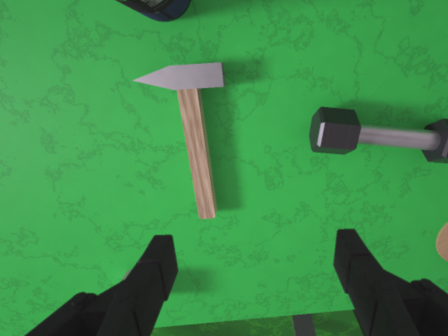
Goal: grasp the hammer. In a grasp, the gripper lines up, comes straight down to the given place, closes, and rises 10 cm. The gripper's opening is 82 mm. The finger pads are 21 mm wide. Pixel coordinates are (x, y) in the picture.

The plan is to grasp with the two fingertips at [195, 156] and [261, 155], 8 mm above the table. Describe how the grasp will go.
A finger hits the hammer on the way in.
